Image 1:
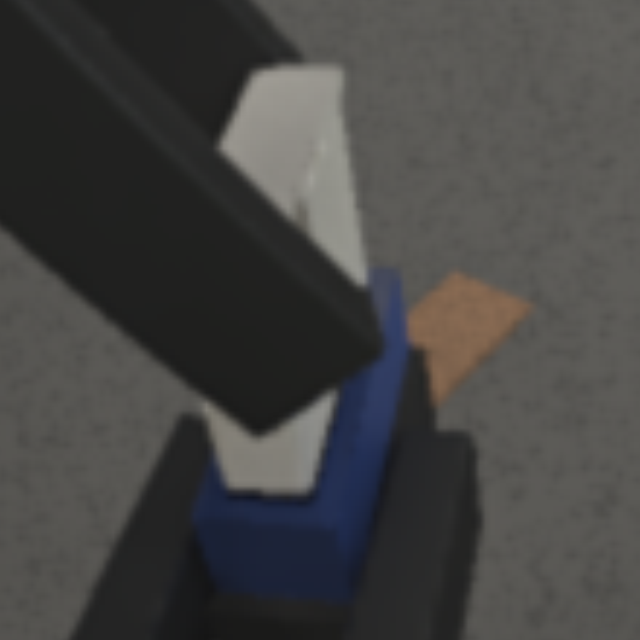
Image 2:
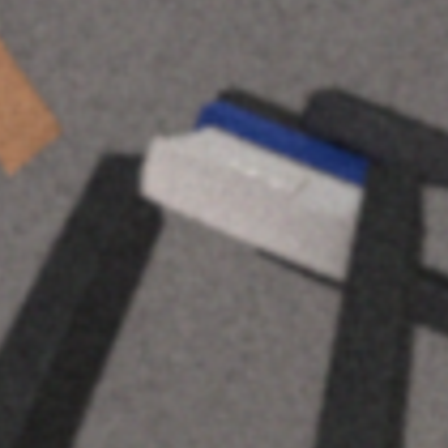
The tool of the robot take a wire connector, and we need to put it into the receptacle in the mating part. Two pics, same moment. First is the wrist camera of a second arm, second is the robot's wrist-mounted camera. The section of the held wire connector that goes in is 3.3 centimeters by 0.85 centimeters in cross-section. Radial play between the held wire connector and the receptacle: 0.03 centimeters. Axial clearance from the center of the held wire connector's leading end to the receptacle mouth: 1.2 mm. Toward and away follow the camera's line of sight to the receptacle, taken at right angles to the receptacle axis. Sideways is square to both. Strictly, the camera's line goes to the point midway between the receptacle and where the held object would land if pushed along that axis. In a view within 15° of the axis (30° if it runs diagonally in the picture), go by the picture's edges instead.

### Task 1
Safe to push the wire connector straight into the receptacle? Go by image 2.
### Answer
Yes. It's lined up and straight, so push it straight in.

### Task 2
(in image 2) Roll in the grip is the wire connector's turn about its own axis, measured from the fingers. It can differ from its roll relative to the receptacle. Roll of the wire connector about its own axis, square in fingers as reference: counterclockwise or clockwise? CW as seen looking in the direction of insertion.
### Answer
clockwise
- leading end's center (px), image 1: (301, 374)
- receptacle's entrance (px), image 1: (302, 383)
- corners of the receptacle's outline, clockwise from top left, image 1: (294, 278), (371, 282), (313, 505), (223, 498)
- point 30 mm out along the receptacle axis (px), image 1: (254, 147)
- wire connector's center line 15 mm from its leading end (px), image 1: (277, 263)
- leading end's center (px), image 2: (288, 185)
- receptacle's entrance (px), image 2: (289, 185)
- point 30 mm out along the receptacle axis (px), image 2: (246, 213)
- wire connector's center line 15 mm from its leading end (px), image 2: (268, 199)
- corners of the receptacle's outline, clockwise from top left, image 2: (210, 124), (390, 197), (372, 245), (193, 170)
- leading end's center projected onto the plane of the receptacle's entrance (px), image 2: (290, 184)
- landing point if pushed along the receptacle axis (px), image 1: (303, 383)
